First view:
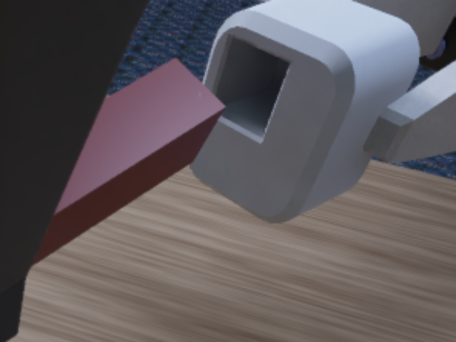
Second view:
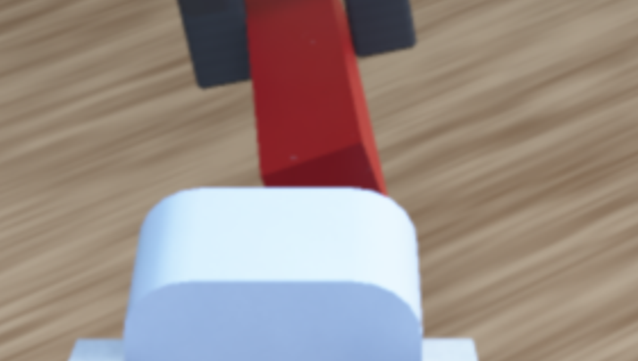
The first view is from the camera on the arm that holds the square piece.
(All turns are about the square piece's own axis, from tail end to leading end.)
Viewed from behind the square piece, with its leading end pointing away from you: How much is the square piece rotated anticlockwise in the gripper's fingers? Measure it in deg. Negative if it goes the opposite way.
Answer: -8.4
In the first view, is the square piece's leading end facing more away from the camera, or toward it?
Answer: Away
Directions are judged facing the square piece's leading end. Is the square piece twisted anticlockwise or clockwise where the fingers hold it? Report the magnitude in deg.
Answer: 8.4° anticlockwise
